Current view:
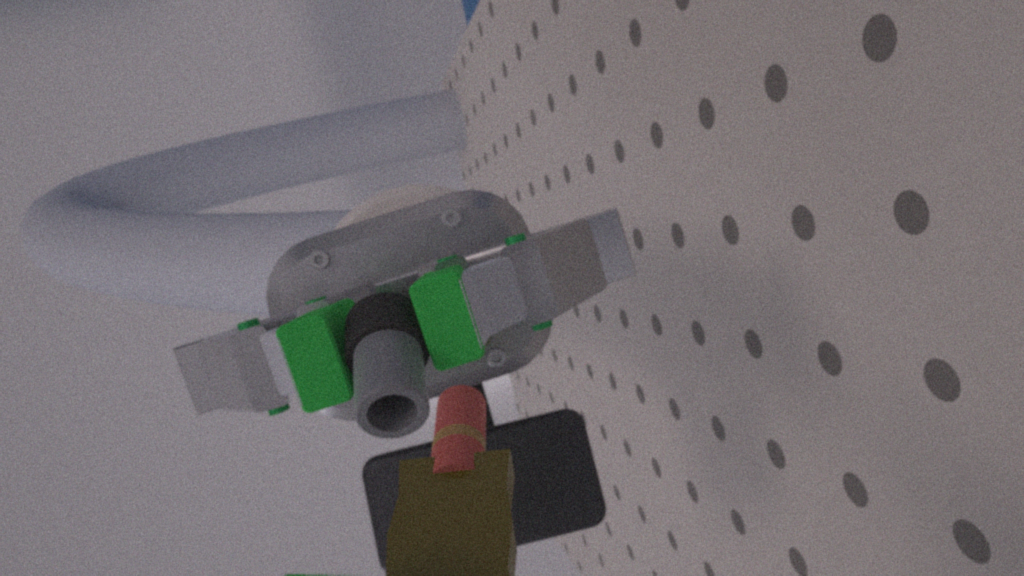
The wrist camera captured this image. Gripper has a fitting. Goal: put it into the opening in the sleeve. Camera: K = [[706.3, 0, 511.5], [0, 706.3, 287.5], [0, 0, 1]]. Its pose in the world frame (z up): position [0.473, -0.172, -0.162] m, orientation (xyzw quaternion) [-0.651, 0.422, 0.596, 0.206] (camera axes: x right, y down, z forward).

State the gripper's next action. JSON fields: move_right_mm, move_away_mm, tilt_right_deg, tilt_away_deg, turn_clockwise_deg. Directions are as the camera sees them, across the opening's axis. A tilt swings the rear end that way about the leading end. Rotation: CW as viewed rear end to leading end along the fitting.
{"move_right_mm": -11.0, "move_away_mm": 8.5, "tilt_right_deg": 10, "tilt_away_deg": 6, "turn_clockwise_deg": 0}

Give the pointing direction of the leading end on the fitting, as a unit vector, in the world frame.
[-0.13, 0.95, -0.27]

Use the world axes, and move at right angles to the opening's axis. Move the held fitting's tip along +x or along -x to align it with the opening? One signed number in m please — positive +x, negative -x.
-0.0080

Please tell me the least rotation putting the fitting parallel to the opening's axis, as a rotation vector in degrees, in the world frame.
[9, -1, -6]

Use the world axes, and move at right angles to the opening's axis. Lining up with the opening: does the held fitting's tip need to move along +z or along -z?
+z
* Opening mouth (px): (392, 414)
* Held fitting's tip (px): (461, 403)
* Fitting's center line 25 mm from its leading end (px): (453, 535)
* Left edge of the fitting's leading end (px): (437, 404)
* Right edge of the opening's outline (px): (418, 410)
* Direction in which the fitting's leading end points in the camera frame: [-0.02, -0.49, 0.87]
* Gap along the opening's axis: 0.0087 m
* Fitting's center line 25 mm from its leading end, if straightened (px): (489, 544)
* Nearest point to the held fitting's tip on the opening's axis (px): (395, 453)
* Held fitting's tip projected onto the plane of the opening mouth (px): (454, 366)
